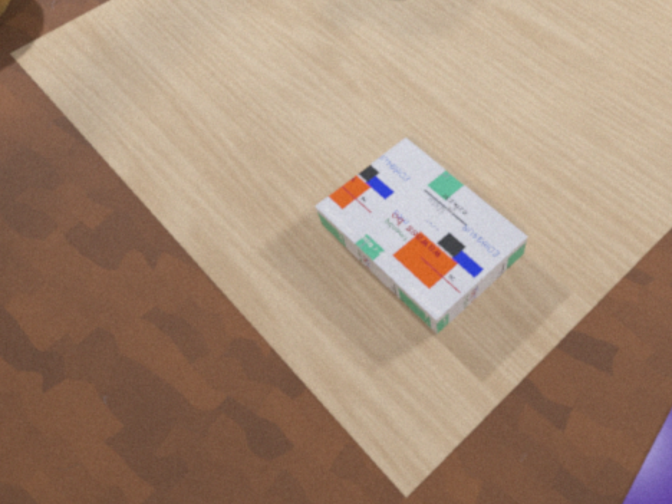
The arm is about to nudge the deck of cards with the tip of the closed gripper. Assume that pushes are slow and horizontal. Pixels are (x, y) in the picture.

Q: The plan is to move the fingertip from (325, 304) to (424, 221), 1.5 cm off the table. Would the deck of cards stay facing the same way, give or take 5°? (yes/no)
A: yes
